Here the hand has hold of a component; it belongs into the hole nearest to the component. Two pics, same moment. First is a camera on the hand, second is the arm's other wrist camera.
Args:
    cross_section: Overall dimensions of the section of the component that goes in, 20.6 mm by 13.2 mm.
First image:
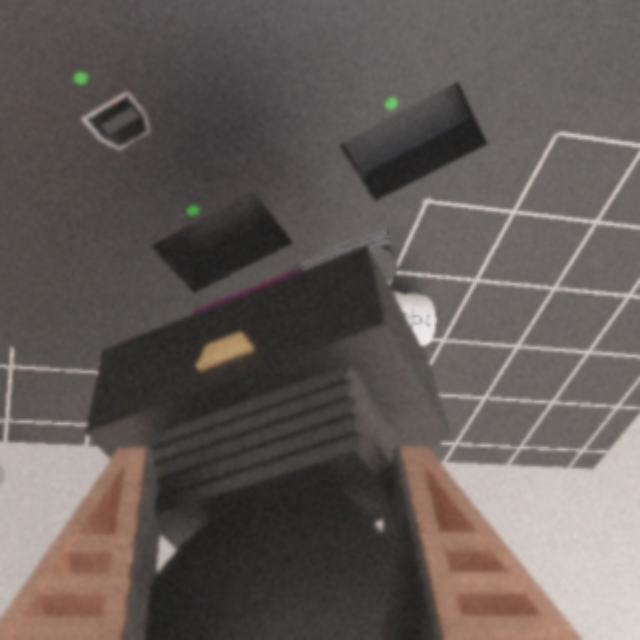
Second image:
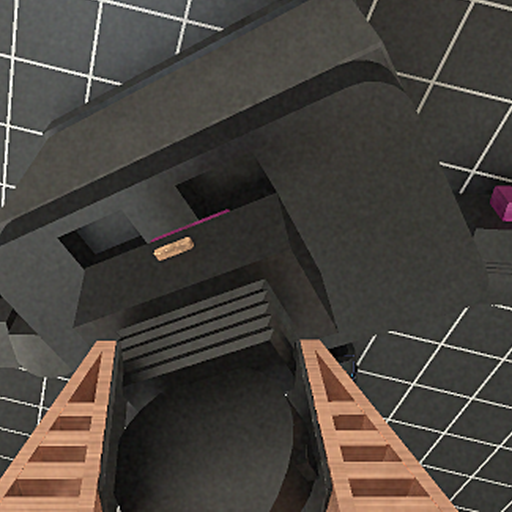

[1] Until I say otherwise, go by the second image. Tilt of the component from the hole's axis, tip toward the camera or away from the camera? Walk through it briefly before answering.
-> If it were straight, the component would be seen about 40° from end-on
It's seen about 43° from end-on
Its tail end leans 43 - 40 = 3° away from the camera, so its tip points toward the camera
Answer: toward
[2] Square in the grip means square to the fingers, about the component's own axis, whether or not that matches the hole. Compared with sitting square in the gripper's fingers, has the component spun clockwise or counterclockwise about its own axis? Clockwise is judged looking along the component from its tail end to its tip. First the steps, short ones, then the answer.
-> Across its tip, its midline runs from [166, 255] to [239, 227]
Square in the fingers, that would run from [161, 241] to [242, 241]
So it's rolled about 27° counterclockwise
Answer: counterclockwise
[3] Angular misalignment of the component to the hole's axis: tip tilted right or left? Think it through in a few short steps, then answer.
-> Tip at [201, 241]
50 mm back along its center line: [211, 459]
If it were straight, that would be at [180, 447]
The difference has a component of 32.2 px right
At about 6.33 px/mm, that's 32.2 / 6.33 = 5.1 mm
Its tail end leans asin(5.1 / 50) = 6° that way, so its tip points left
Answer: left
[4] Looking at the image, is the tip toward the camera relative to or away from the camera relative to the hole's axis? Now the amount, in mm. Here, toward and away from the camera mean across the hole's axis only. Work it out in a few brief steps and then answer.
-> The second image: tip at [201, 241], hole at [226, 191]
The first image: tip at [263, 312], hole at [222, 244]
Let g be the gap along the axis, d the offset away from the second image's camera, and s the offset to the right in the second image
s ≈ -5.4 mm
In the second image it looks 12.4 mm out along the axis: 0.56 g + 0.82 d + 0.03 s = 12.4
In the first image it looks 12.6 mm out along the axis: 0.67 g - 0.74 d - 0.08 s = 12.6
Solving: g = 20.0 mm, d = 1.7 mm
Answer: 1.7 mm away
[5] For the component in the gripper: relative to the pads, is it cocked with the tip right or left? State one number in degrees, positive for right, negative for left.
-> 0
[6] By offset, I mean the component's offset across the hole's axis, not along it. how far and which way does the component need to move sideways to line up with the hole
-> 5.4 mm right
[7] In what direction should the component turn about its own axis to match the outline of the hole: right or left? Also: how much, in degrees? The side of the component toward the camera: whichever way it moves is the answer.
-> 3° left
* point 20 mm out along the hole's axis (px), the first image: [232, 320]
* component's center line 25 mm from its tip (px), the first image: [268, 433]
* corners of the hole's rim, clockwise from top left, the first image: [149, 245], [253, 190], [293, 243], [194, 293]
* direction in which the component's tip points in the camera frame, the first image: [0.01, -0.53, 0.85]
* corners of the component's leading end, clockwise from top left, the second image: [153, 238], [227, 209], [249, 244], [178, 271]
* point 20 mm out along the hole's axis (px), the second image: [224, 238]
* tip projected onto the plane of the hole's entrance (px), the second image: [206, 194]
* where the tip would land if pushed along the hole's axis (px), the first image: [250, 237]
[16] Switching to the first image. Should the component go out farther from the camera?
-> Yes
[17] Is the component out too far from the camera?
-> No
